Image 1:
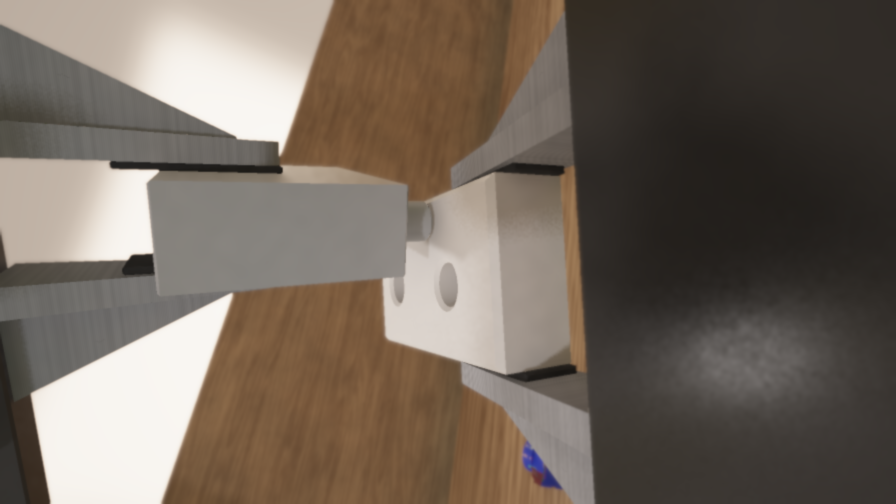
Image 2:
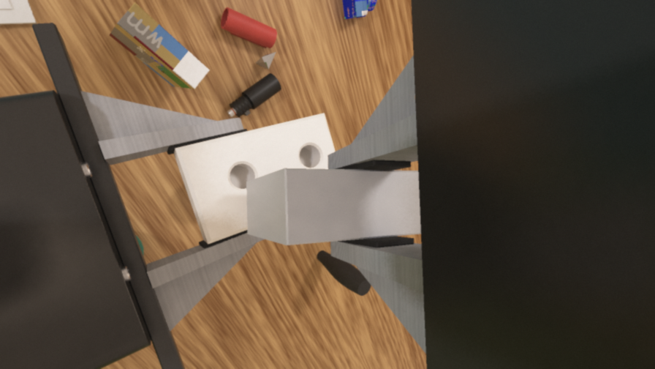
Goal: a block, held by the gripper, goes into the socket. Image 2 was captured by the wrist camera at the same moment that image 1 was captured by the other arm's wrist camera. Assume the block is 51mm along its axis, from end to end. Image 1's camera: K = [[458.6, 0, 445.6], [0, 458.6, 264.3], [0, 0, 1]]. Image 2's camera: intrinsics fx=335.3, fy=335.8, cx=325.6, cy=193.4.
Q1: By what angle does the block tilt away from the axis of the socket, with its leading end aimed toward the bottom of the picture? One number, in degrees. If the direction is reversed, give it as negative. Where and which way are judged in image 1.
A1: -1
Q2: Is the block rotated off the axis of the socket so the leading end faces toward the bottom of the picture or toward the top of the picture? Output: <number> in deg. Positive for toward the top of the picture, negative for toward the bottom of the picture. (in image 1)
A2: 1
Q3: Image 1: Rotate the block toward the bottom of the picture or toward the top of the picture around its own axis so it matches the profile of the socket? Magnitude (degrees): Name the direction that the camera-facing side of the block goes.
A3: Up, 17 degrees
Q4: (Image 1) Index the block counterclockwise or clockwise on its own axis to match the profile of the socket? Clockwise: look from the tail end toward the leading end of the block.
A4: Counterclockwise
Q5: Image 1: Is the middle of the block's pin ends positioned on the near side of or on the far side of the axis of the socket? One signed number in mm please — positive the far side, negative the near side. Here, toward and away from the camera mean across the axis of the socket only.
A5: 7
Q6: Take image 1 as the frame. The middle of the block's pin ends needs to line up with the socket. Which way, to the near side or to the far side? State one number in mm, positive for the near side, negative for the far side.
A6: 7
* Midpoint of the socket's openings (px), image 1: (418, 285)
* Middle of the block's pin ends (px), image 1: (400, 211)
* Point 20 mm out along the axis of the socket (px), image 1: (333, 290)
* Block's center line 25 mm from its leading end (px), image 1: (296, 213)
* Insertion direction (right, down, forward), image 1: [0.89, -0.04, 0.45]
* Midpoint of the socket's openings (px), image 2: (278, 165)
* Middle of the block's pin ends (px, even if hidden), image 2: (306, 205)
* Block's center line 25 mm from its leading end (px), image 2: (334, 205)
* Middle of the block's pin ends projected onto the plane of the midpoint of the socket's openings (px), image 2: (305, 205)
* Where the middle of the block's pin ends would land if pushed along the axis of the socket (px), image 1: (405, 211)
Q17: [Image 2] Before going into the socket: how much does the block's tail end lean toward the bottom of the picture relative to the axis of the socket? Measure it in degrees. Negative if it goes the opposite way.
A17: -1
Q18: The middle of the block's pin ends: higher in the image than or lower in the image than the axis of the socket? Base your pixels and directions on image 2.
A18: Lower
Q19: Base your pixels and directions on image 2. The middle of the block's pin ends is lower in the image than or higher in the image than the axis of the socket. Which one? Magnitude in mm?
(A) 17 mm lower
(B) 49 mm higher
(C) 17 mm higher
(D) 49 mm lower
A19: A
